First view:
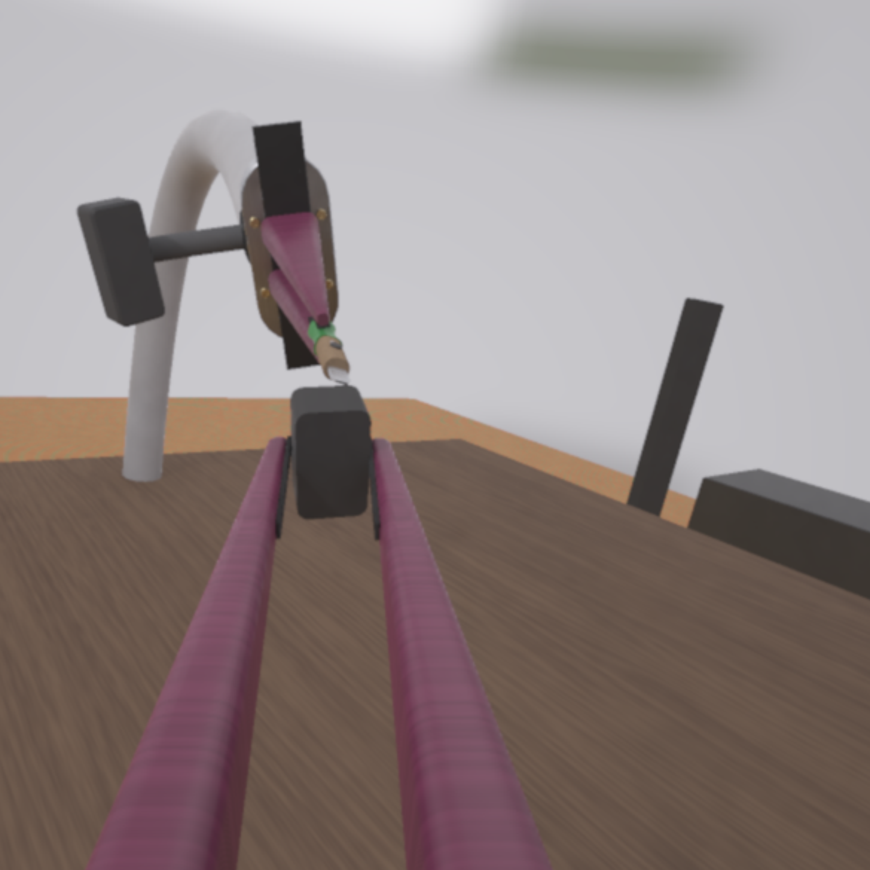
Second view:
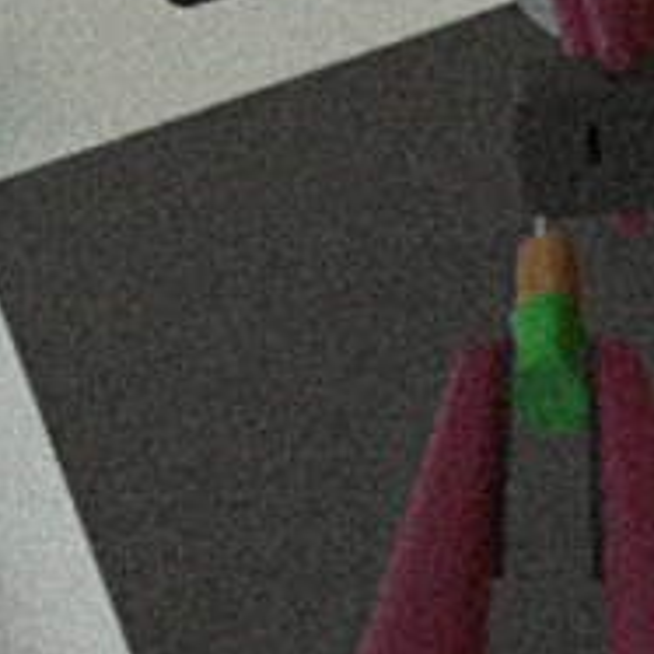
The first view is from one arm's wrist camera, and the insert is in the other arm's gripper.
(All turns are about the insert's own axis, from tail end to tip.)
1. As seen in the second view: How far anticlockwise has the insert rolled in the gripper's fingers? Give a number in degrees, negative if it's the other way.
25
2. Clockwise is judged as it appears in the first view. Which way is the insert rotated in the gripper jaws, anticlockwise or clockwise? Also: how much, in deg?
25 deg clockwise
